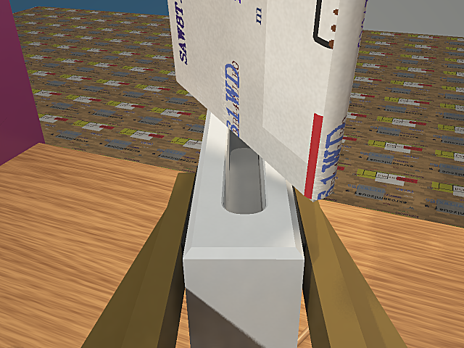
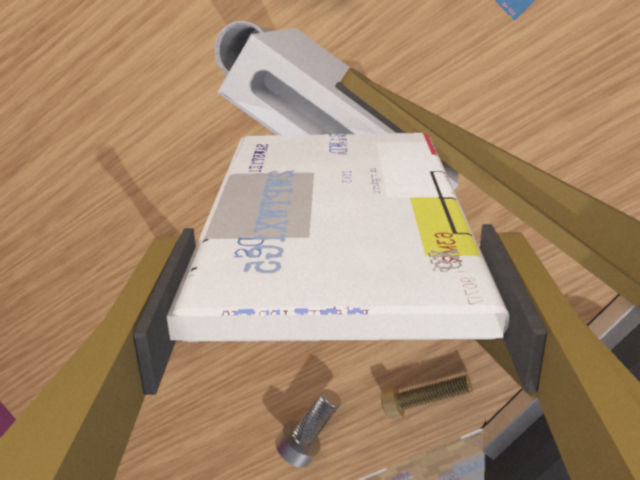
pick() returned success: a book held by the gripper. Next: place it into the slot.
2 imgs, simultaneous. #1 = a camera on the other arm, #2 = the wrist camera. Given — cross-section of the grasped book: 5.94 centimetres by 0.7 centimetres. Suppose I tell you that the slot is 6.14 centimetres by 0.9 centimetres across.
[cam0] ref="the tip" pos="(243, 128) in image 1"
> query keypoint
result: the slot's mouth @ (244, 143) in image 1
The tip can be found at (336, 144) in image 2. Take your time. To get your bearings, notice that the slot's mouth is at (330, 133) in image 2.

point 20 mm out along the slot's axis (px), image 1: (244, 68)
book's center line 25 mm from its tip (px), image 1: (243, 32)
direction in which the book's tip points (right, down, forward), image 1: [0.01, 0.74, 0.67]
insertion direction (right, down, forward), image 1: [0.01, 0.86, 0.51]
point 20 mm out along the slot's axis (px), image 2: (318, 146)
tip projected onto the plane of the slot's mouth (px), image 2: (338, 140)
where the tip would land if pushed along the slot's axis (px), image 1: (243, 149)

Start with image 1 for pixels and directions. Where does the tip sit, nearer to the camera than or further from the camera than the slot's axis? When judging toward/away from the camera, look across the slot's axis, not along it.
nearer

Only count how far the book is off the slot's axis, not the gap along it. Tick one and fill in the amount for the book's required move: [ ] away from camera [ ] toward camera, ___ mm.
Away from camera, 3 mm

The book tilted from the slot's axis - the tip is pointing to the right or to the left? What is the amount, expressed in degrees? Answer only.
0°

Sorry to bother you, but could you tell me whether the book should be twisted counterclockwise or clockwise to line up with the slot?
Clockwise

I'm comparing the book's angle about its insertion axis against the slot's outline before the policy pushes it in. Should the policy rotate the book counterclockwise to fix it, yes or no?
No.

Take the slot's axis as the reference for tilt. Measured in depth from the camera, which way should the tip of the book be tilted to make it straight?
Toward the camera

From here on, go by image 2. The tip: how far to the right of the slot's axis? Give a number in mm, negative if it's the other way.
3

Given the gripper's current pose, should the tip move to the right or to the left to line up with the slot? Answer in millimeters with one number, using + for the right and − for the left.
-3
